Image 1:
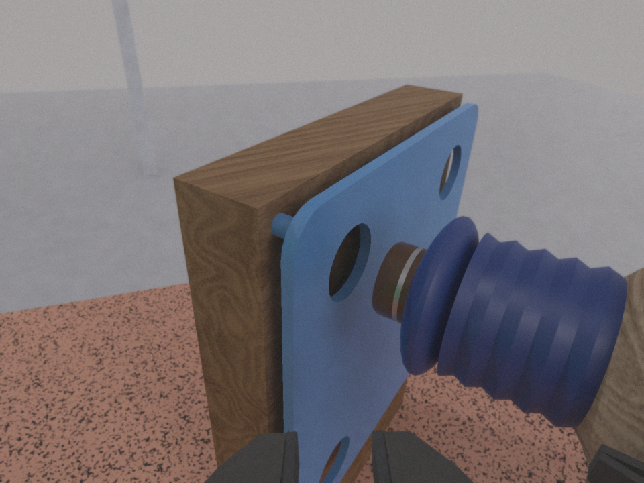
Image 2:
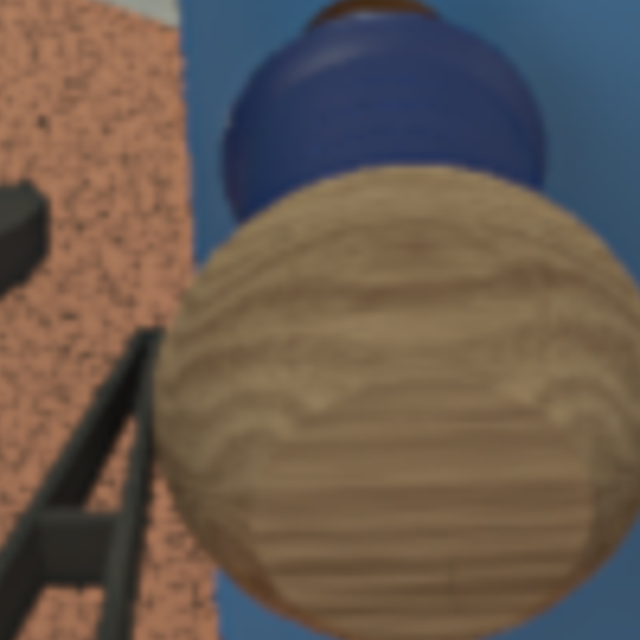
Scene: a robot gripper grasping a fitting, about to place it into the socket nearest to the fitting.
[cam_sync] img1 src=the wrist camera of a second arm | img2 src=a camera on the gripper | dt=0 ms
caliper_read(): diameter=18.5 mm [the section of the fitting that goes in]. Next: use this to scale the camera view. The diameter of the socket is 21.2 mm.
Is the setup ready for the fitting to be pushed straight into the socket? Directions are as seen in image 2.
Yes. It's lined up and straight, so slide it straight in.
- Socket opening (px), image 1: [351, 263]
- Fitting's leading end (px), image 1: [388, 277]
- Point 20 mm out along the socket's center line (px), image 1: [425, 291]
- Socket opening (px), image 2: [376, 66]
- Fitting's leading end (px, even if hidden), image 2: [378, 106]
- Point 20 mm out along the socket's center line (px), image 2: [380, 147]
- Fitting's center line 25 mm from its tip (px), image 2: [390, 214]
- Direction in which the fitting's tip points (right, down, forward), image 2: [-0.05, -0.54, 0.84]
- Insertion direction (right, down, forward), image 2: [-0.02, -0.55, 0.83]
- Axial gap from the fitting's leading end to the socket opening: 10.5 mm
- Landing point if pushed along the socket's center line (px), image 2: [376, 65]
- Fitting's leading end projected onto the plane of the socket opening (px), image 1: [351, 262]

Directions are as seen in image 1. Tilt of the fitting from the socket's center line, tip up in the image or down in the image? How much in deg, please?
Down, 1.5 degrees
